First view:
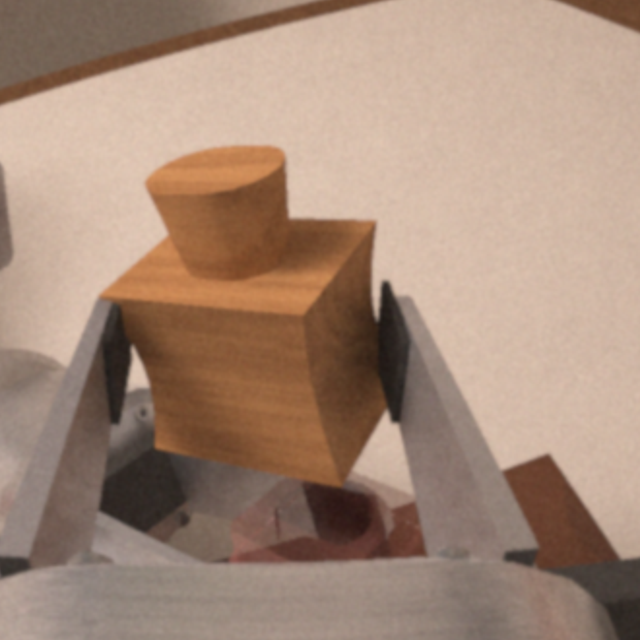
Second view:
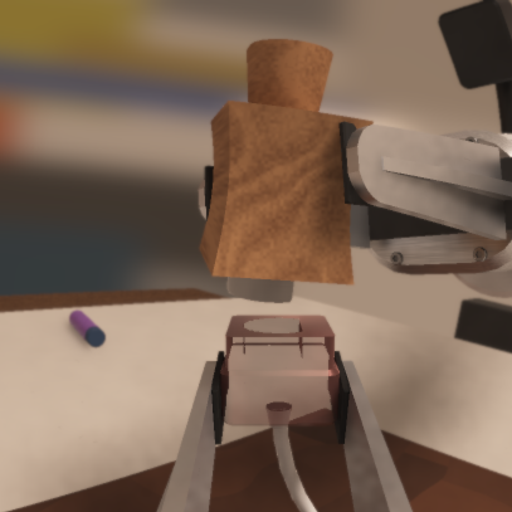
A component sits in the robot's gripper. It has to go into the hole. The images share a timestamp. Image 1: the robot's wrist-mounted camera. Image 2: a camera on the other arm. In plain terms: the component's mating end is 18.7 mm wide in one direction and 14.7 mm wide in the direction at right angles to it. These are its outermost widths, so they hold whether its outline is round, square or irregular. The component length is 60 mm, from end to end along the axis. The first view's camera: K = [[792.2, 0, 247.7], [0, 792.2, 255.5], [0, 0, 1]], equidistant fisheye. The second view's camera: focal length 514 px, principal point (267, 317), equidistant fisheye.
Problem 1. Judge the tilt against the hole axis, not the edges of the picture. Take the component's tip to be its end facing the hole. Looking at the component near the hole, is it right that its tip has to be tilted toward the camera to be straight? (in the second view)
Yes
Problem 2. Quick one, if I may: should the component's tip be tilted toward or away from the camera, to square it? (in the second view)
Toward
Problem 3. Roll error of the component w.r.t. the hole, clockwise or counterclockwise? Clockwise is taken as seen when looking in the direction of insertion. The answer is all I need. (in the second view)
Counterclockwise
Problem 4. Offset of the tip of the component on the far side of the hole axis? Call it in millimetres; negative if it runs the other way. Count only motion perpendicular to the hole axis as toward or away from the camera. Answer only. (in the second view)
-12
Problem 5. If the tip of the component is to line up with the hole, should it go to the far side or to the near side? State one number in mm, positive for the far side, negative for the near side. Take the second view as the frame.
12
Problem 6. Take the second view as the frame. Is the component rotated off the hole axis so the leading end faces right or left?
Left
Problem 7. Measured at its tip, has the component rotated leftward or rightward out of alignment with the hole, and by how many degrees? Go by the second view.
Leftward, 6°
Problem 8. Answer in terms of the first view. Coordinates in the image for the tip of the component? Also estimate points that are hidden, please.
(287, 444)
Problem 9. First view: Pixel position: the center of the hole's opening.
(324, 514)
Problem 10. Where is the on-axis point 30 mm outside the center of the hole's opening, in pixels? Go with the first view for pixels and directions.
(313, 391)
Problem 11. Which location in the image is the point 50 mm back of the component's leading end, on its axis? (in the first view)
(228, 224)
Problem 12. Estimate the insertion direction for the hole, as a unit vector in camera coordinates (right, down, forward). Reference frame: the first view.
[0.12, 0.91, 0.41]
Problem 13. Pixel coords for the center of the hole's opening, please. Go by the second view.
(279, 325)
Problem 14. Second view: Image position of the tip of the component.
(263, 294)
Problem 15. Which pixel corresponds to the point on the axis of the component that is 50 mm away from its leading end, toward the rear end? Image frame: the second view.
(284, 93)
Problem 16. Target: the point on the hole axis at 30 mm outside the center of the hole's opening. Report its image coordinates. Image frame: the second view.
(279, 215)
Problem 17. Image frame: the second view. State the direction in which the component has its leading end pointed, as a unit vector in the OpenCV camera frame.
[-0.10, 0.96, 0.25]
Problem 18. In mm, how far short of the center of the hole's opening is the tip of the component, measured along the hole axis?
10 mm
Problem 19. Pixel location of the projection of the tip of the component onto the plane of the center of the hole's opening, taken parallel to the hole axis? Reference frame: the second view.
(263, 334)
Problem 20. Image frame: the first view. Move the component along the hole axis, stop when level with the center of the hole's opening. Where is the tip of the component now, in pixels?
(291, 482)
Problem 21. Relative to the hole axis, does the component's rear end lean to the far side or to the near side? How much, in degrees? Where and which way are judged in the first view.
Near side, 2°
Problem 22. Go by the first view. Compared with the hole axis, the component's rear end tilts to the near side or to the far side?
Near side
